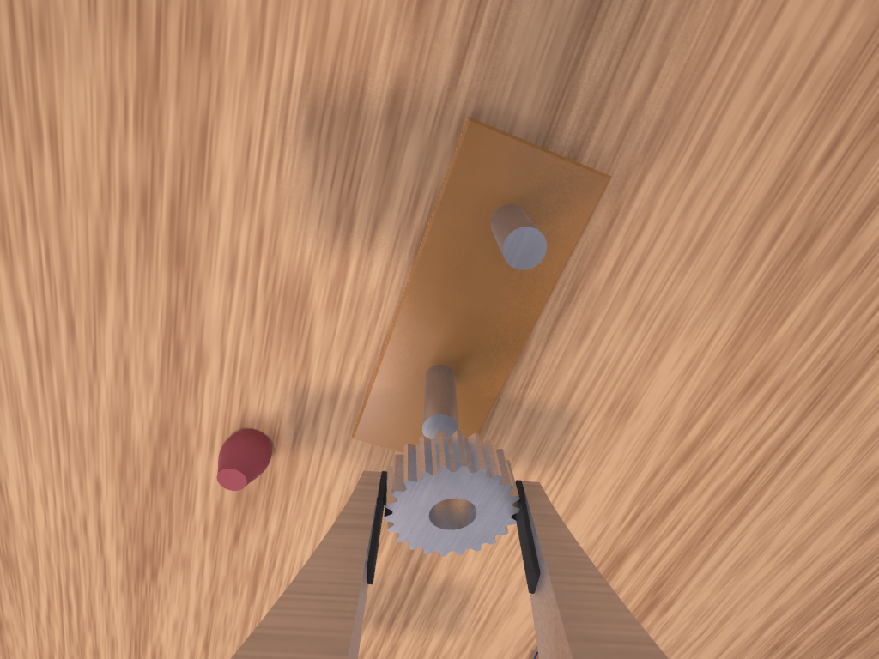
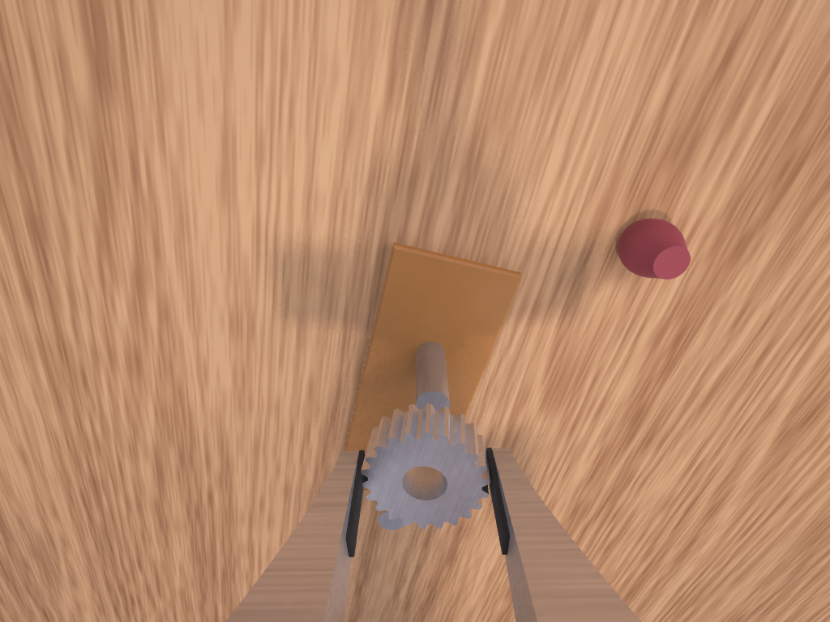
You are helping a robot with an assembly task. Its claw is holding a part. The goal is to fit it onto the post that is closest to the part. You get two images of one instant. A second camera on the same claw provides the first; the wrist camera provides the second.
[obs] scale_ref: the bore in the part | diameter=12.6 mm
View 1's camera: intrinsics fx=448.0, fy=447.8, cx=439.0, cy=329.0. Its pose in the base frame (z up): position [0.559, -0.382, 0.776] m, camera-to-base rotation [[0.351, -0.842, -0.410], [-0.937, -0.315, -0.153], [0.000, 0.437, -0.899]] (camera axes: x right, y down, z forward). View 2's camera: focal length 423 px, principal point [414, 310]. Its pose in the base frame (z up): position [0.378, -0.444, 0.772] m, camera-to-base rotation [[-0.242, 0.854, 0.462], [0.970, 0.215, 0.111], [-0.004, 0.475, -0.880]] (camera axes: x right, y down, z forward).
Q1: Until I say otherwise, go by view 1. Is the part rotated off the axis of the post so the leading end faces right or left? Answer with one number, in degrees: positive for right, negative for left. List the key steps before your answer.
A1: Leading end at [448, 477]
10 mm back along its center line: [452, 507]
If it were straight, that would be at [449, 505]
The difference has a component of 2.5 px right
At about 3.77 px/mm, that's 2.5 / 3.77 = 0.7 mm
Its back end leans asin(0.7 / 10) = 4° that way, so its leading end points left
Final answer: -4
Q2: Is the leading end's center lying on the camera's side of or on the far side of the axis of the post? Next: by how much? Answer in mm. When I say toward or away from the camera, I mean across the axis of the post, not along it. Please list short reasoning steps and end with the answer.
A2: View 1: leading end at [448, 477], post at [440, 429]
View 2: leading end at [427, 451], post at [432, 404]
Let g be the gap along the axis, d the offset away from view 1's camera, and s the offset to the right in view 1
s ≈ 2.4 mm
In view 1 it looks 13.4 mm out along the axis: 0.62 g + 0.78 d - 0.01 s = 13.4
In view 2 it looks 13.8 mm out along the axis: 0.65 g - 0.75 d + 0.05 s = 13.8
Solving: g = 21.3 mm, d = 0.3 mm
Final answer: 0.3 mm to the far side
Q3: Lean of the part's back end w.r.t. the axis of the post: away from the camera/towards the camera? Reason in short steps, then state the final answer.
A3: If it were straight, the part would be seen about 44° from end-on
It's seen about 49° from end-on
Its back end leans 49 - 44 = 5° away from the camera, so its leading end points towards the camera
Final answer: Away
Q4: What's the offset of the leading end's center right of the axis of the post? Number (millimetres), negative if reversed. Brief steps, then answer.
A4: Leading end at [448, 477], post at [440, 429]
Gap along the axis ≈ 21.2 mm
Pushed straight on, it lands at [447, 429]
Its miss has a component of 7.3 px right
Scale that way ≈ 3.06 px/mm
Offset = 7.3 / 3.06 = 2.4 mm
Final answer: +2.4
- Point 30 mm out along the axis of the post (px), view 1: [440, 500]
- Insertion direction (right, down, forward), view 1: [0.00, -0.44, 0.90]
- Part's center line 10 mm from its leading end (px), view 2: [425, 477]
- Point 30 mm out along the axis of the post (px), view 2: [436, 475]
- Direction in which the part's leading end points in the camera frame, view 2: [0.08, -0.41, 0.91]
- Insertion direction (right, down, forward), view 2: [0.00, -0.47, 0.88]
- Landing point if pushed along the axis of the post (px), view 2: [425, 404]
